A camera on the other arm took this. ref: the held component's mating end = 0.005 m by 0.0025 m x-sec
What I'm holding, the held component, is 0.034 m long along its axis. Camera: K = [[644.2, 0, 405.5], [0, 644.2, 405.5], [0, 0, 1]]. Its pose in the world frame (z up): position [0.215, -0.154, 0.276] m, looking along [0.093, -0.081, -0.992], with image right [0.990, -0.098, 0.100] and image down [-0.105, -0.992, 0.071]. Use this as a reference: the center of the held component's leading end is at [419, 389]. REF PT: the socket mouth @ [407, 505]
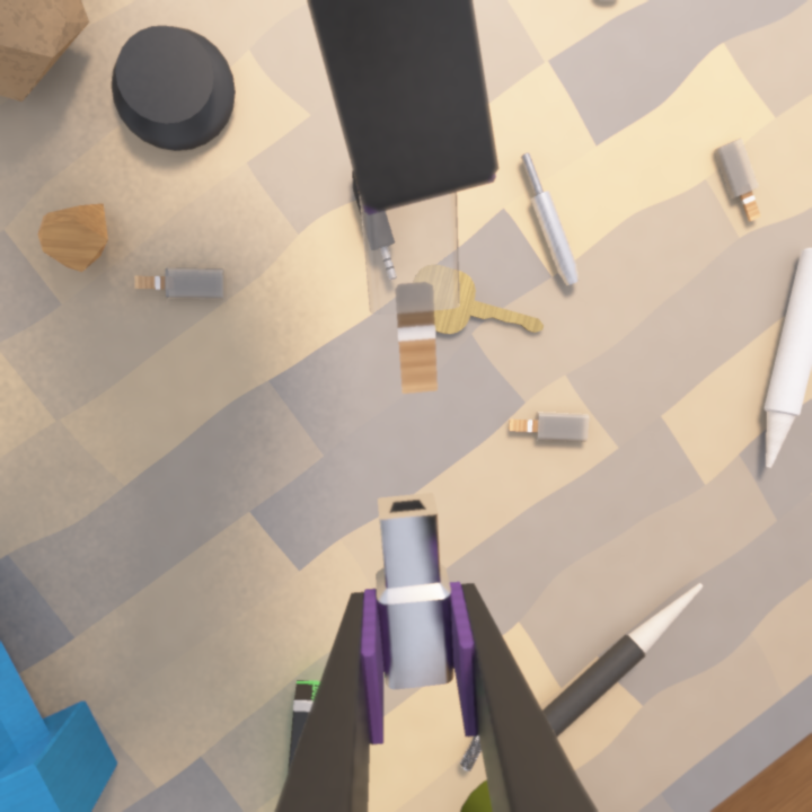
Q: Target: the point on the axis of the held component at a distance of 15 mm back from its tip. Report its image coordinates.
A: [413, 285]
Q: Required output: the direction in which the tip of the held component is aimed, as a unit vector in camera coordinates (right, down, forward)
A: [0.06, 0.91, 0.41]
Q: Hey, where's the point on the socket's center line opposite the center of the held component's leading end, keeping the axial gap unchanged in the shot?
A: [399, 389]
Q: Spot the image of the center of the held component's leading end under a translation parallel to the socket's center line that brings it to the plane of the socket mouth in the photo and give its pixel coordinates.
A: [425, 505]
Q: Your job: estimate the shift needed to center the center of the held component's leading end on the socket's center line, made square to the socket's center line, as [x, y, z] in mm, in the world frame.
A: [-2.8, 0.2, -0.5]
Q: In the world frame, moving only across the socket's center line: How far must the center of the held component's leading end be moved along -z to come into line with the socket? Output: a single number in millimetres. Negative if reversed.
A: +0.5
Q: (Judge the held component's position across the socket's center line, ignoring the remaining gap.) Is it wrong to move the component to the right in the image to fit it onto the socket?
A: Yes
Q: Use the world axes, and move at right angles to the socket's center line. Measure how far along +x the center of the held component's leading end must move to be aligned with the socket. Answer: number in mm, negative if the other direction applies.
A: -2.8
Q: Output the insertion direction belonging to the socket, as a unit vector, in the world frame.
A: [0.00, -0.94, -0.33]
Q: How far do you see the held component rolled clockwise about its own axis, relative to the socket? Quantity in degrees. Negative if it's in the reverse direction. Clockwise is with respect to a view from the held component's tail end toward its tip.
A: 0
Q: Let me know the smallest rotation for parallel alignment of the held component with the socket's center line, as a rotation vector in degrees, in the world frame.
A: [0, 0, 0]
